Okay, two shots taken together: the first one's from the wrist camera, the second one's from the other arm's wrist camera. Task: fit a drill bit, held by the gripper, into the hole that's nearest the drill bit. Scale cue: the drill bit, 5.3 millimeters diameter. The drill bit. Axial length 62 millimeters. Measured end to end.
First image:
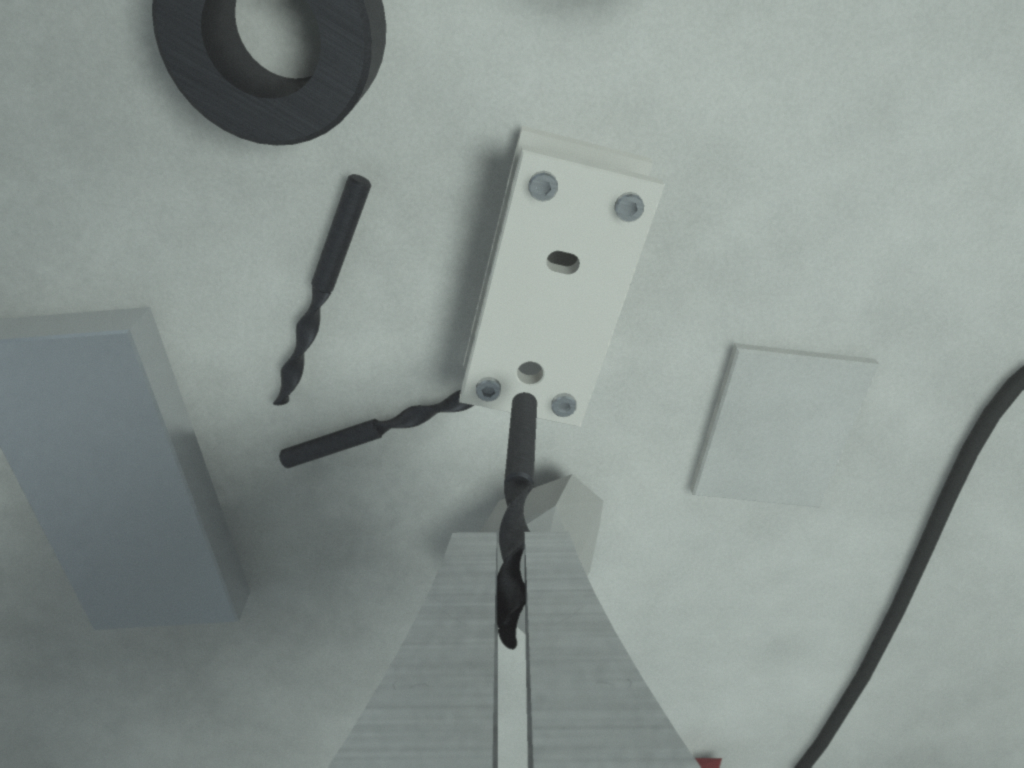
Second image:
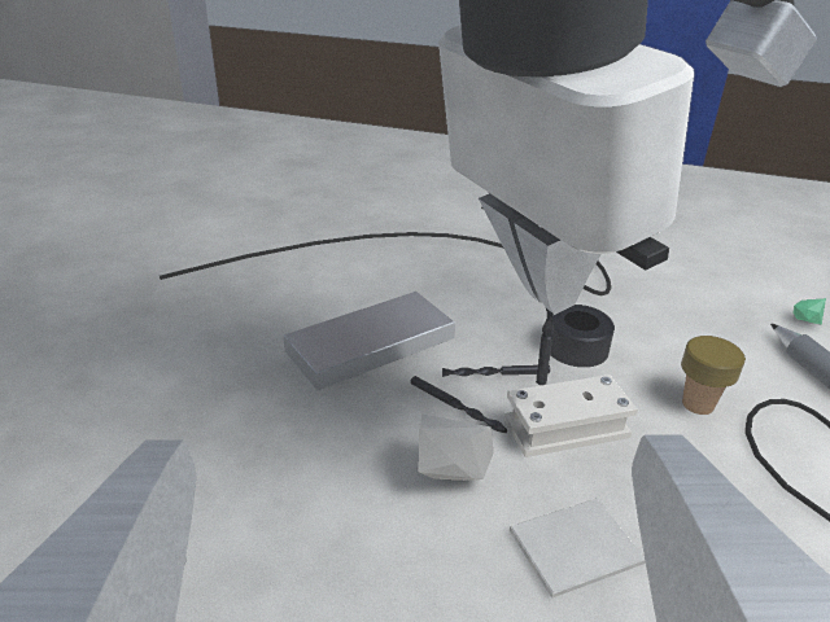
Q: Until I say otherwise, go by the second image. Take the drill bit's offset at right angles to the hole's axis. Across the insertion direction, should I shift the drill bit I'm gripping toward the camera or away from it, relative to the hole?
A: I should shift it toward the camera.

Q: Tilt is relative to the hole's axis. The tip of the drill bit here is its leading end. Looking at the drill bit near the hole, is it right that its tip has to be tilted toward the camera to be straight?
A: No

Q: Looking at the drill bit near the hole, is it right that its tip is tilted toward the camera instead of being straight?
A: Yes

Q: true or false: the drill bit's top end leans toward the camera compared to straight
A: false

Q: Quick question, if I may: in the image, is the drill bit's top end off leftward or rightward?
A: It is off 2° leftward.
